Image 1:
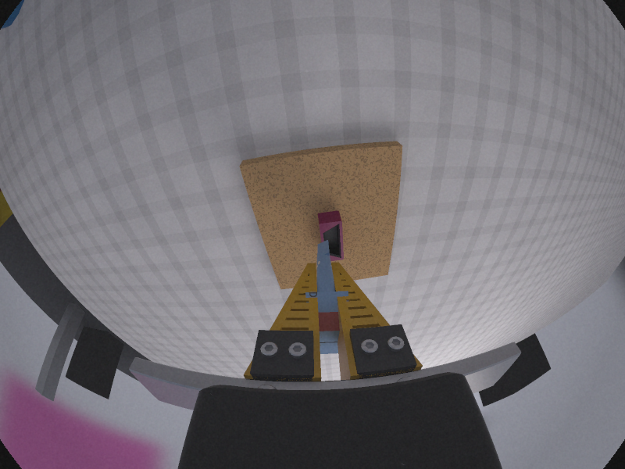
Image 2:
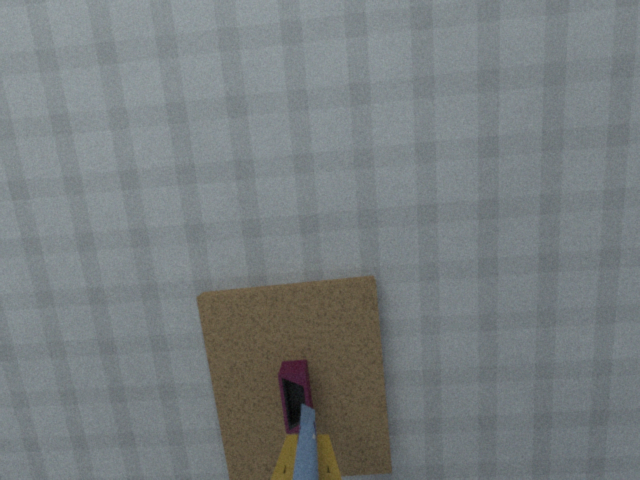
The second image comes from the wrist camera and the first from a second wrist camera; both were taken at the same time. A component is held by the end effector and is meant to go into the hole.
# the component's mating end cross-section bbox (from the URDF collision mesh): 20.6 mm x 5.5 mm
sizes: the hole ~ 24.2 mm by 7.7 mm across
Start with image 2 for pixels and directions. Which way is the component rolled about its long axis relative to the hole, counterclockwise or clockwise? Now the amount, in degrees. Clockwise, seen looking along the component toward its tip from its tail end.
Clockwise, 6°

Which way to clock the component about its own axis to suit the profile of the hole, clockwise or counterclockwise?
Counterclockwise

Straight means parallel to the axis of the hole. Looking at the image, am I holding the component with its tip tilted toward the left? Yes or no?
Yes

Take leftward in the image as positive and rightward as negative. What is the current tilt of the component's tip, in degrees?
3°
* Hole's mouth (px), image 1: (332, 243)
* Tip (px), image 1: (322, 253)
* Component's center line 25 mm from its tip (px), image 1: (324, 290)
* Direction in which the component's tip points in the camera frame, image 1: [-0.01, -0.64, 0.77]
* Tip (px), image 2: (308, 424)
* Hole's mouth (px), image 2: (295, 403)
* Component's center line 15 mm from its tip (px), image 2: (307, 456)
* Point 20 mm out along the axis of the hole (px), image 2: (289, 440)
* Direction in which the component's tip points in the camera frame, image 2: [-0.01, -0.16, 0.99]
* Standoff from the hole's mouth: 9.8 mm
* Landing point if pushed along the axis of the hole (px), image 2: (310, 407)
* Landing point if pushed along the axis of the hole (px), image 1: (320, 241)
